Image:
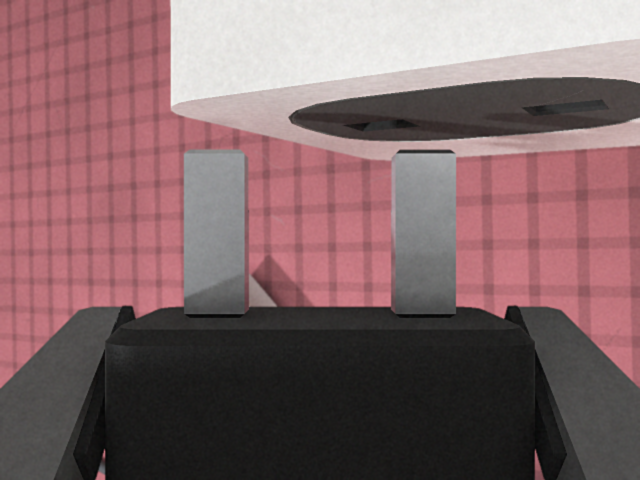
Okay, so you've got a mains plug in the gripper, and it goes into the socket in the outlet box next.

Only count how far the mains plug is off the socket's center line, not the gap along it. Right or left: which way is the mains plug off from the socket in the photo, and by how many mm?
Left, 16.4 mm
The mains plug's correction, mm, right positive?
16.4 mm
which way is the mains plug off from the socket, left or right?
left
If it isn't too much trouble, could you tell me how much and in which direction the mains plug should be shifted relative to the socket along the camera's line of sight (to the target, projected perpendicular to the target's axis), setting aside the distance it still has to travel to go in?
8.7 mm away from the camera
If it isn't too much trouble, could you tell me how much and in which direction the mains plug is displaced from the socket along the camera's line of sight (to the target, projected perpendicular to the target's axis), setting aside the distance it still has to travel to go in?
8.7 mm toward the camera
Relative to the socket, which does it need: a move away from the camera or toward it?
away
